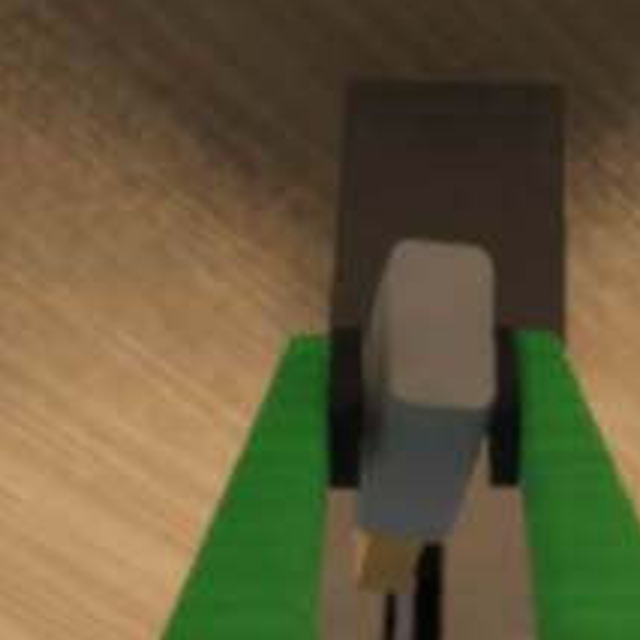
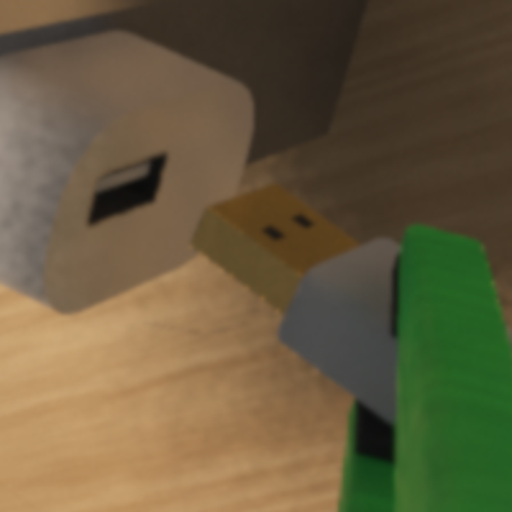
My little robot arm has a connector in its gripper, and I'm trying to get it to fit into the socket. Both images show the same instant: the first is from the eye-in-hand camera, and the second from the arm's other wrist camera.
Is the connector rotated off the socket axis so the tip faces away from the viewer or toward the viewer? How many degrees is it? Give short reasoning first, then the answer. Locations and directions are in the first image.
Tip at (381, 532)
30 mm back along its center line: (440, 330)
If it were straight, that would be at (373, 304)
The difference has a component of 23.1 px toward the viewer
At about 10.2 px/mm, that's 23.1 / 10.2 = 2.3 mm
Its tail end leans asin(2.3 / 30) = 4° that way, so its tip points away from the viewer
=> 4° away
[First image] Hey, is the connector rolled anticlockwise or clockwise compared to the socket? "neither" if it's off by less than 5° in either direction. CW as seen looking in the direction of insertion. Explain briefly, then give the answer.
Across its tip, its midline runs from (355, 530) to (407, 534)
Matched to the socket, that would run from (355, 529) to (407, 535)
So it's rolled about 2° anticlockwise
=> neither
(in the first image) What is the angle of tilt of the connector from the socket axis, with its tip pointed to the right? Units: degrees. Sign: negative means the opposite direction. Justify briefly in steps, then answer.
Tip at (381, 532)
30 mm back along its center line: (440, 330)
If it were straight, that would be at (373, 304)
The difference has a component of 66.0 px to the right
At about 13.33 px/mm, that's 66.0 / 13.33 = 5.0 mm
Its tail end leans asin(5.0 / 30) = 10° that way, so its tip points to the left
=> -10
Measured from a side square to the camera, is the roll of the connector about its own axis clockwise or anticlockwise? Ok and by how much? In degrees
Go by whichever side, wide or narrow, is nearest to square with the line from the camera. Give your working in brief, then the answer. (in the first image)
Across its tip, its midline runs from (355, 530) to (407, 534)
Square to the camera, that would run from (356, 525) to (406, 539)
So it's rolled about 13° anticlockwise
=> 13° anticlockwise
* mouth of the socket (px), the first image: (414, 599)
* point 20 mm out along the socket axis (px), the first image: (412, 467)
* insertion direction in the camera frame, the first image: [-0.01, 0.57, 0.82]
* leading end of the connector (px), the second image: (232, 212)
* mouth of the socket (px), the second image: (127, 189)
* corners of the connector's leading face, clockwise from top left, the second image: (205, 205), (275, 180), (257, 219), (187, 245)
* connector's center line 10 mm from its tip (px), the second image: (314, 272)
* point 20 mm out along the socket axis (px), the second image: (306, 273)
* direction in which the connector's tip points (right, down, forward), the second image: [-0.78, -0.59, 0.20]
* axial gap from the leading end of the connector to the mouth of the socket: 11.5 mm
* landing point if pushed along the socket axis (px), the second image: (130, 164)
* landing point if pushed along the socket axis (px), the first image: (383, 605)
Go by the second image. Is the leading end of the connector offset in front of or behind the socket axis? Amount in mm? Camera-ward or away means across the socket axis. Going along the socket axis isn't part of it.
1.7 mm in front
